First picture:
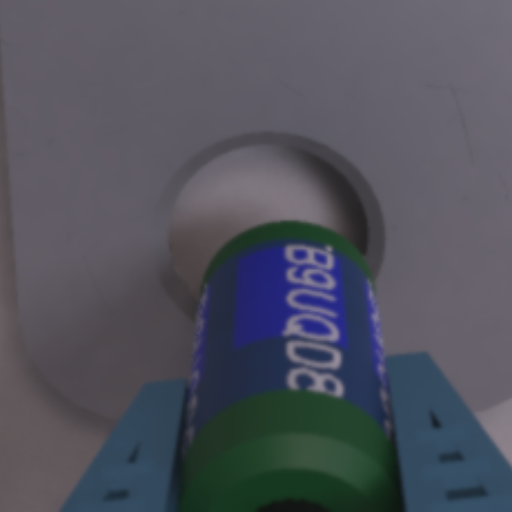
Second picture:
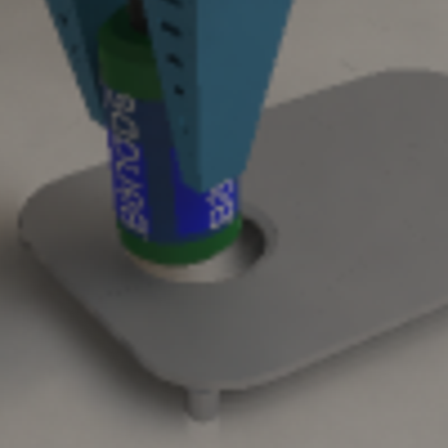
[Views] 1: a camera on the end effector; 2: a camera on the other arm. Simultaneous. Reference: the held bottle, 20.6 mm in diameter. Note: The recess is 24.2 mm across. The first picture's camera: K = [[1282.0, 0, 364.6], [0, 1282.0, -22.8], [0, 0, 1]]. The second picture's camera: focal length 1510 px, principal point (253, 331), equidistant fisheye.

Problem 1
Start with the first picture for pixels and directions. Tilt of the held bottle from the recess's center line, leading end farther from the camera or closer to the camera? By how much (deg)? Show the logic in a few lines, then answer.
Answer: If it were straight, the held bottle would be seen about 29° from end-on
It's seen about 32° from end-on
Its back end leans 32 - 29 = 3° farther from the camera, so its leading end points closer to the camera
Final answer: 3 degrees closer

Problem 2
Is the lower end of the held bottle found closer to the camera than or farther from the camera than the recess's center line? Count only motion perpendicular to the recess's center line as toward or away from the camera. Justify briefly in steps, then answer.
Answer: The first picture: leading end at (287, 288), recess at (268, 241)
The second picture: leading end at (180, 235), recess at (196, 236)
Let g be the gap along the axis, d the offset away from the first picture's camera, and s the offset to the right in the first picture
s ≈ 2.5 mm
In the first picture it looks 5.4 mm out along the axis: 0.45 g + 0.89 d - 0.02 s = 5.4
In the second picture it looks 0.2 mm out along the axis: 0.83 g - 0.27 d - 0.49 s = 0.2
Solving: g = 3.2 mm, d = 4.5 mm
Final answer: farther

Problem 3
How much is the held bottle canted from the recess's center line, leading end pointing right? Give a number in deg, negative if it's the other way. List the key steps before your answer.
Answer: Leading end at (287, 288)
30 mm back along its center line: (289, 459)
If it were straight, that would be at (283, 443)
The difference has a component of 6.9 px right
At about 10.42 px/mm, that's 6.9 / 10.42 = 0.7 mm
Its back end leans asin(0.7 / 30) = 1° that way, so its leading end points left
Final answer: -1

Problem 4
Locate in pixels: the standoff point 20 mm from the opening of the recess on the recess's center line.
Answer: (263, 328)

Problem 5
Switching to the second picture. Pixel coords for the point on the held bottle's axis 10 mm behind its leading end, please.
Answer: (176, 187)

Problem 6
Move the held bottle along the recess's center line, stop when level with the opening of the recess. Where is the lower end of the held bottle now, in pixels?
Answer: (180, 251)

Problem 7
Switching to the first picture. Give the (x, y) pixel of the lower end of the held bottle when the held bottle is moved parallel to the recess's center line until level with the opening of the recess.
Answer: (288, 275)

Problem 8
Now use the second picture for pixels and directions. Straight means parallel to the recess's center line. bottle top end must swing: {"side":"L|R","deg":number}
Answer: {"side":"R","deg":2}

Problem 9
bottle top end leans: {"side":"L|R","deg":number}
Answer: {"side":"L","deg":2}
